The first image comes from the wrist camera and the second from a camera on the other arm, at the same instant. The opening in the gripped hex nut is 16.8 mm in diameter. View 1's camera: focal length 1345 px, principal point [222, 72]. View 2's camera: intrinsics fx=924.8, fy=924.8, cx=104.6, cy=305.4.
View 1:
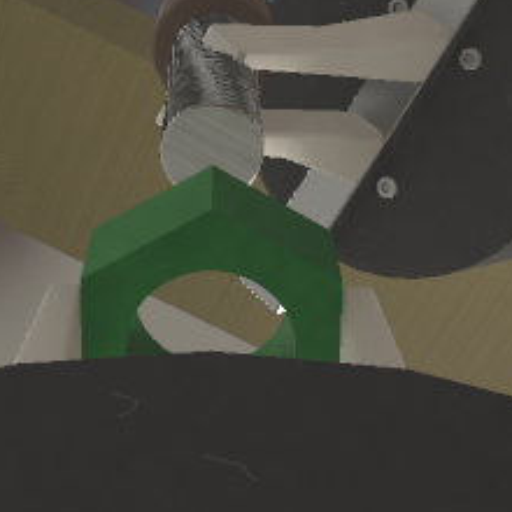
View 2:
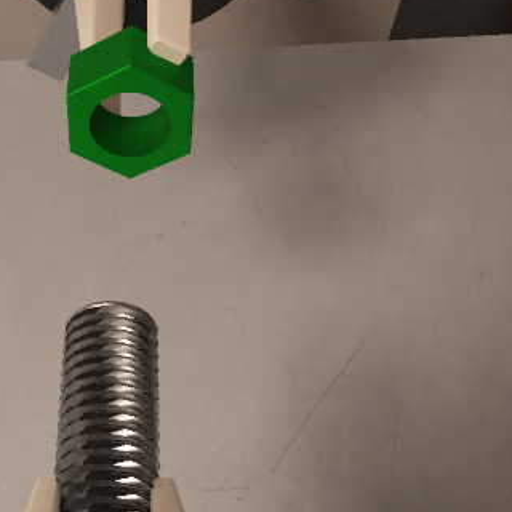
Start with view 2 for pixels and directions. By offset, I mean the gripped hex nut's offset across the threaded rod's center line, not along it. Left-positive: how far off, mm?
-3 mm
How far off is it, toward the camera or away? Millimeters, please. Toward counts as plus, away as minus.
-1 mm
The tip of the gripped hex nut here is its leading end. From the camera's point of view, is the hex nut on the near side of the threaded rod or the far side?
The far side.
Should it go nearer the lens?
Yes
